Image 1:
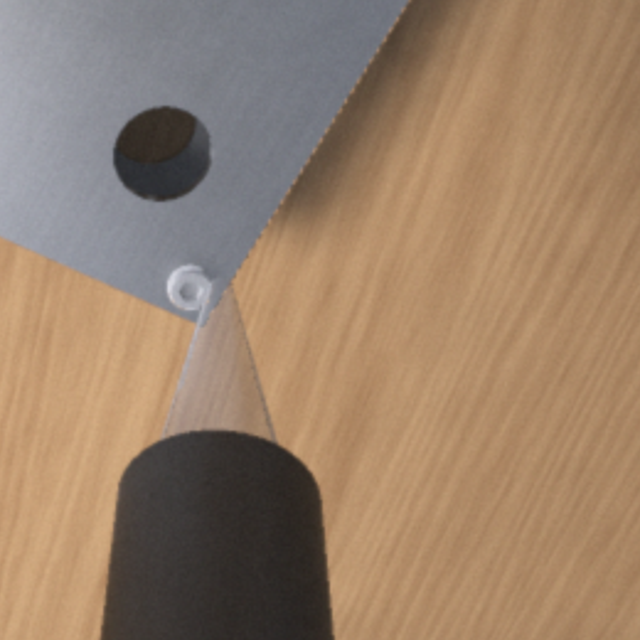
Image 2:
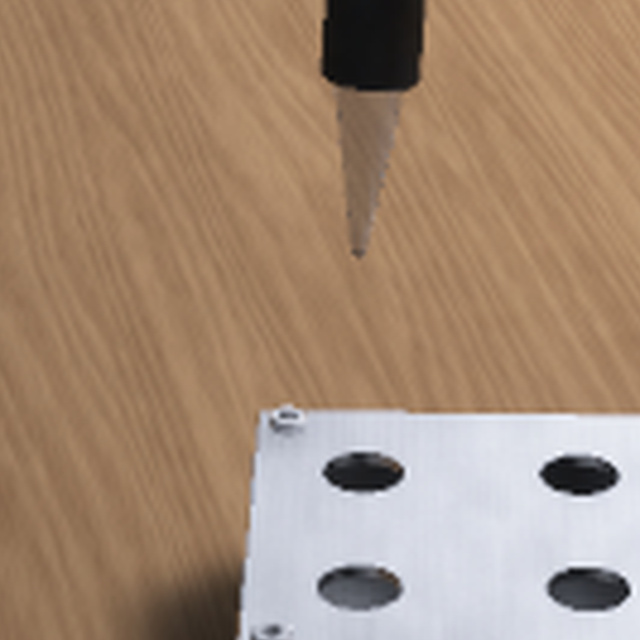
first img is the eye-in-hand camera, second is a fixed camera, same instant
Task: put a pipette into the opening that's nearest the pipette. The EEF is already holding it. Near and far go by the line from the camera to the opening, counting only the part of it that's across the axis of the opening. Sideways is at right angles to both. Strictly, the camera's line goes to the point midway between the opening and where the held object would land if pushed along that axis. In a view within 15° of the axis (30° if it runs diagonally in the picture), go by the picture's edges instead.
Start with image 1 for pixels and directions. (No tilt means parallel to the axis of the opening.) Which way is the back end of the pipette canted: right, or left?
It's canted left.
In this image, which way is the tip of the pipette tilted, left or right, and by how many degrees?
Right, 11 degrees
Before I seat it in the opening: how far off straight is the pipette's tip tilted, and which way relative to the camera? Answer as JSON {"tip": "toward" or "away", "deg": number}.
{"tip": "toward", "deg": 6}
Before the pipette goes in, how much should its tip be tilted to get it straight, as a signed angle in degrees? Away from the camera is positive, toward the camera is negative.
+6°
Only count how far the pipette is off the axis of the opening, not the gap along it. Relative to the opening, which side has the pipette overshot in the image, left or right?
Right
